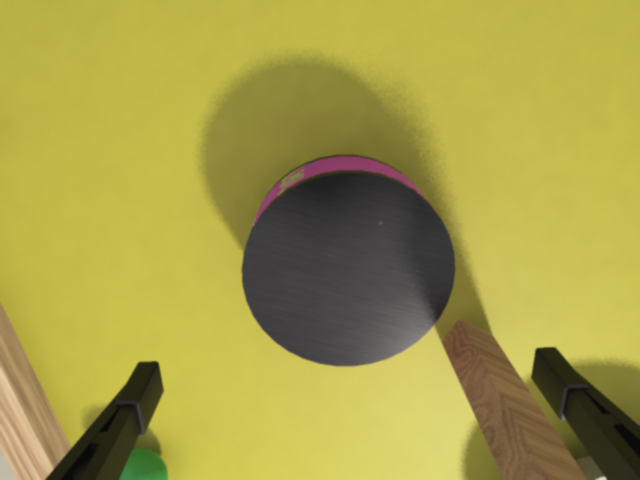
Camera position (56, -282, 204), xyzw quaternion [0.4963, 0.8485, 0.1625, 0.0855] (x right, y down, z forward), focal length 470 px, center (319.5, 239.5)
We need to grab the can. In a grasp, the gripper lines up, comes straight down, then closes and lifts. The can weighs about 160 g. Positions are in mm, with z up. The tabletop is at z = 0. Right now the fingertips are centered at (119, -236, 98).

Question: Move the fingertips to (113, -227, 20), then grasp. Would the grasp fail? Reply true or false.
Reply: false
